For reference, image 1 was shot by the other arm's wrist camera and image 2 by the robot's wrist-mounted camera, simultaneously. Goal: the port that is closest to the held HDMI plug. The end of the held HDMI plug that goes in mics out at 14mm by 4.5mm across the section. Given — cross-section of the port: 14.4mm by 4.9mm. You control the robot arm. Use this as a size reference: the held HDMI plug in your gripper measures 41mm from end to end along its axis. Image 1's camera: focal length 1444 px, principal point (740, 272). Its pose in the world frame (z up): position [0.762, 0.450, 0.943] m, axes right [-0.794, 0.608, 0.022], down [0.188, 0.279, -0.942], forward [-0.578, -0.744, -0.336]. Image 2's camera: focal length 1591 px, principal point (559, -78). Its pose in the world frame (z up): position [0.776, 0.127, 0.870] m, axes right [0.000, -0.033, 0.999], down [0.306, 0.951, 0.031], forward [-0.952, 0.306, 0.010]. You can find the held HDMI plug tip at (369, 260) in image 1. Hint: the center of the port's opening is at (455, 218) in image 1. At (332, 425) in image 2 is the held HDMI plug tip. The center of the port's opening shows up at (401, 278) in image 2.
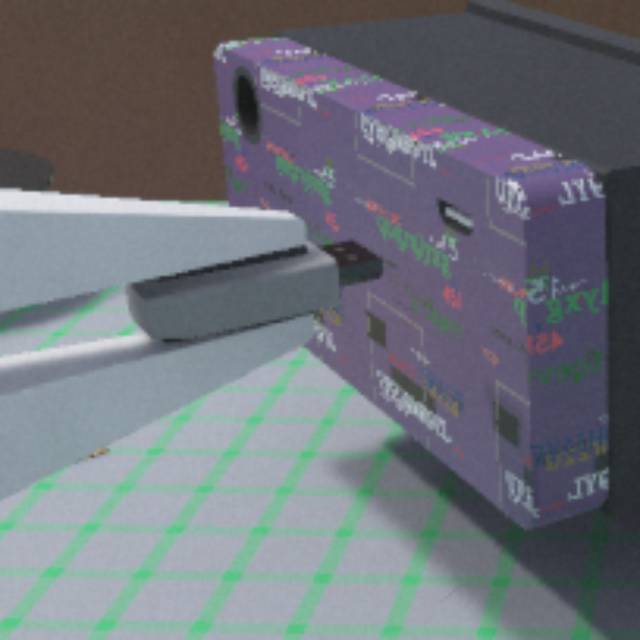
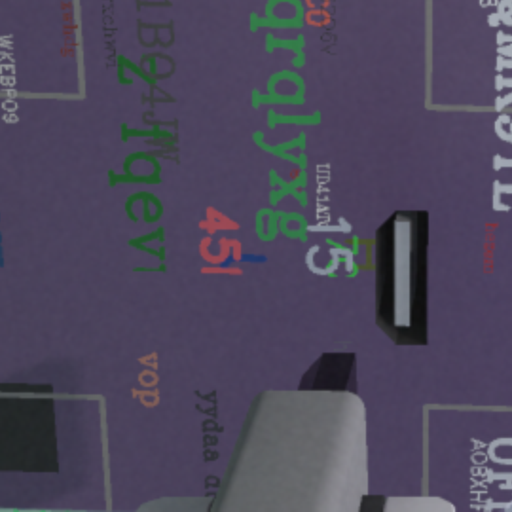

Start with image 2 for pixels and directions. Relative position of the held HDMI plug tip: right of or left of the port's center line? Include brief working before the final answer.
Tip at (332, 425), port at (401, 278)
Gap along the axis ≈ 19.2 mm
Pushed straight in, it lands at (359, 303)
Its miss has a component of 36.2 px left
Scale that way ≈ 10.55 px/mm
Offset = 36.2 / 10.55 = 3.4 mm
So: Left
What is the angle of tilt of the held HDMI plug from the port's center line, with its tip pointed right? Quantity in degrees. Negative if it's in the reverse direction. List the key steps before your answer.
Tip at (332, 425)
10 mm back along its center line: (311, 499)
If it were straight, that would be at (315, 503)
The difference has a component of 4.5 px left
At about 12.9 px/mm, that's 4.5 / 12.9 = 0.3 mm
Its tail end leans asin(0.3 / 10) = 2° that way, so its tip points right
So: 2
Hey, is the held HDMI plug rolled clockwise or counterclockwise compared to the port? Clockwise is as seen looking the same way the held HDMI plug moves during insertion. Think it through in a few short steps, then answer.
Across its tip, its midline runs from (305, 424) to (359, 425)
Matched to the port, that would run from (305, 424) to (359, 426)
So it's rolled about 2° counterclockwise
So: Counterclockwise
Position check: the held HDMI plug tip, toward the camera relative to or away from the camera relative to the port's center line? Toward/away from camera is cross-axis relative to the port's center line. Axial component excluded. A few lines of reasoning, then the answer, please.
Image 2: tip at (332, 425), port at (401, 278)
Image 1: tip at (369, 260), port at (455, 218)
Let g be the gap along the axis, d the offset away from image 2's camera, and s the offset to the right in image 2
s ≈ -3.4 mm
In image 2 it looks 12.7 mm out along the axis: 0.51 g + 0.86 d + 0.02 s = 12.7
In image 1 it looks 16.8 mm out along the axis: 0.91 g - 0.37 d - 0.21 s = 16.8
Solving: g = 19.1 mm, d = 3.5 mm
So: Away
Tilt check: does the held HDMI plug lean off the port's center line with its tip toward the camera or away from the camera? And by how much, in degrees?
Away, 2°
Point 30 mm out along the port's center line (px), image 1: (305, 246)
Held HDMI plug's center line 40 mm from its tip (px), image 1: (145, 307)
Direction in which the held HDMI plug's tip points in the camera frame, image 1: [0.81, -0.21, 0.54]
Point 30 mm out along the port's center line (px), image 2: (364, 481)
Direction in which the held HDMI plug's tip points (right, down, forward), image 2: [0.03, -0.27, 0.96]
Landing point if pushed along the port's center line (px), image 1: (462, 242)
